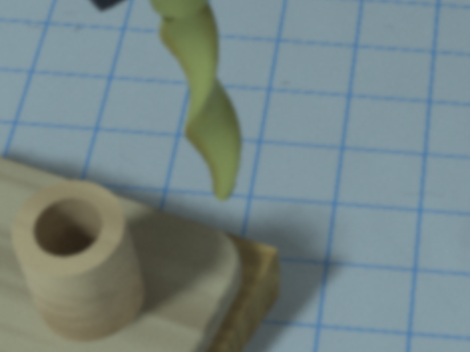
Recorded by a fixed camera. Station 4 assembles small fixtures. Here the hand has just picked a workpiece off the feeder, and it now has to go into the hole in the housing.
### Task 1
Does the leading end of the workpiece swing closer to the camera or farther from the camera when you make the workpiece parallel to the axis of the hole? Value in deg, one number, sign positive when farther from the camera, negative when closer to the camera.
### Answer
6
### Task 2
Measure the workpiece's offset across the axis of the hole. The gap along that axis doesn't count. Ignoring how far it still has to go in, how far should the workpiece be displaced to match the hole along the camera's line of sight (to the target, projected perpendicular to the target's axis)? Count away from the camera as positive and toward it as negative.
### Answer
+8.2 mm
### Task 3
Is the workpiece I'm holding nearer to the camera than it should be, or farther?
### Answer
It's nearer than it should be.
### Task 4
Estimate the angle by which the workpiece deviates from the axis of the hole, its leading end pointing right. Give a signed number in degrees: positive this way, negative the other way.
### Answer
0
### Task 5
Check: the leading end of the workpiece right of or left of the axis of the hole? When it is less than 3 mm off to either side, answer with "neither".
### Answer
right
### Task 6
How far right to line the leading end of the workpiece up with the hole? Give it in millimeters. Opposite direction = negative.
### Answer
-25.4
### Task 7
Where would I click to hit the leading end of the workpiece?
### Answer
(224, 180)
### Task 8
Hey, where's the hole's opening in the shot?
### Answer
(67, 227)
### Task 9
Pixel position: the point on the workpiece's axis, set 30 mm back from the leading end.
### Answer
(191, 46)
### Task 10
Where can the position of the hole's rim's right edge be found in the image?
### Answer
(101, 217)
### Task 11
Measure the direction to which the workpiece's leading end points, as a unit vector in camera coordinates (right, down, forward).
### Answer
[0.12, 0.68, 0.72]
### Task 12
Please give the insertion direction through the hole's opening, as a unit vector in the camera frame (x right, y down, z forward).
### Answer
[0.09, 0.61, 0.79]
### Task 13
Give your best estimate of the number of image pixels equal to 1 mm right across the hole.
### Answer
6.3
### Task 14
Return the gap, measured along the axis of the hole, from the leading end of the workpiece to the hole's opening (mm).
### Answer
12.4 mm
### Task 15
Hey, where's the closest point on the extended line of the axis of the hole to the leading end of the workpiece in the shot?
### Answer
(53, 183)
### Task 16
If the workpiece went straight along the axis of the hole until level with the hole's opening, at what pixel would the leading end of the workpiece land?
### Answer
(234, 224)
